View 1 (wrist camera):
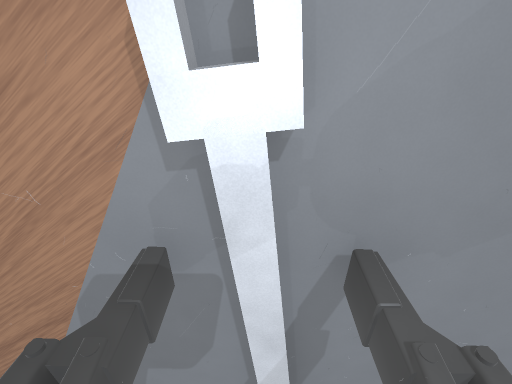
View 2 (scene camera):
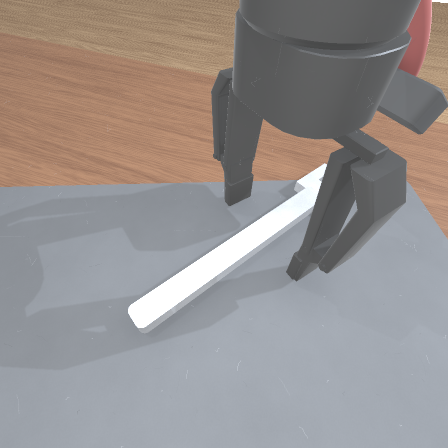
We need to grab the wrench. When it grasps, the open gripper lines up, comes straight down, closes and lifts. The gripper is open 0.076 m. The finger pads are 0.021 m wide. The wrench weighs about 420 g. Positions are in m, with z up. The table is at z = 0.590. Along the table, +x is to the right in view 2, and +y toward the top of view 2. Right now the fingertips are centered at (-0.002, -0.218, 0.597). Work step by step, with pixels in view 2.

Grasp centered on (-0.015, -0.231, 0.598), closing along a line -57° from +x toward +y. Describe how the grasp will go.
Open fingertips: (225, 211) and (282, 278)
Their height above the table: 0.008 m
Way in: clear.
The fingers overlap it by 0.003 m from their tips.
Width at the pads: 0.020 m
Once gripped, the pads press on it head-on.
Weight: about 420 g
Center of mass: (266, 229), 0.020 m horizontally from the middle of where it's gripped
The pads can hold that.
Answer: It's held firmly, and lifts cleanly.
